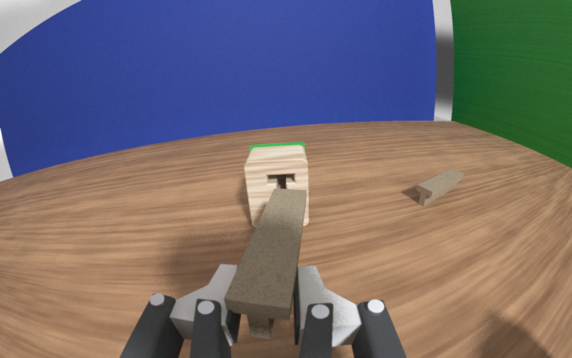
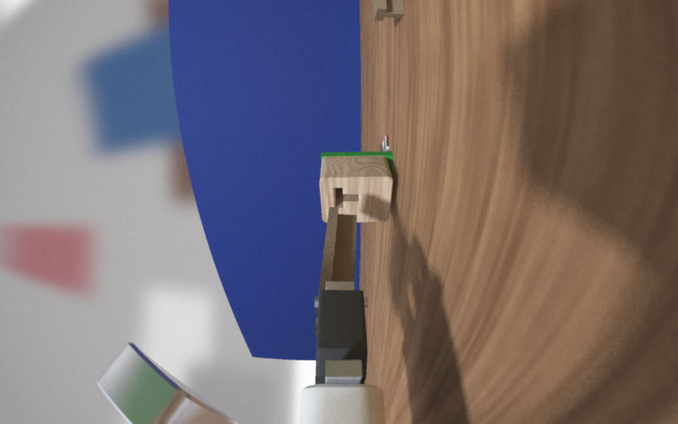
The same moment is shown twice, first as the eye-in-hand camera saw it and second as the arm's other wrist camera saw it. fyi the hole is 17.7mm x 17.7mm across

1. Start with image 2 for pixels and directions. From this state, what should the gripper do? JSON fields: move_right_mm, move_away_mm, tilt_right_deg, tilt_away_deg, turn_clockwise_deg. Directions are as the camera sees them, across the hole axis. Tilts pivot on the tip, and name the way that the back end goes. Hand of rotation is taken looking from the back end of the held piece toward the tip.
{"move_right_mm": 3.1, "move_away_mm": 5.5, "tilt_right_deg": 4, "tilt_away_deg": -7, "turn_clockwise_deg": -3}
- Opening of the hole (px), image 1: (281, 187)
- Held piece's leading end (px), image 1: (290, 204)
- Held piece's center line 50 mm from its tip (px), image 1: (274, 264)
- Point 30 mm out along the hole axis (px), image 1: (280, 211)
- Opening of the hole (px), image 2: (347, 198)
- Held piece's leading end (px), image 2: (342, 217)
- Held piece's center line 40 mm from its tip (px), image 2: (338, 271)
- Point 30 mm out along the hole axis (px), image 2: (348, 226)
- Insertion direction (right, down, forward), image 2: [0.00, -0.63, 0.78]
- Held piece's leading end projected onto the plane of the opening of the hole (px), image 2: (342, 192)
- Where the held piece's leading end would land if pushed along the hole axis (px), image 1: (289, 182)
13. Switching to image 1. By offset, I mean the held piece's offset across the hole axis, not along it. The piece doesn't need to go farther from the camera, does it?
Yes, it does.
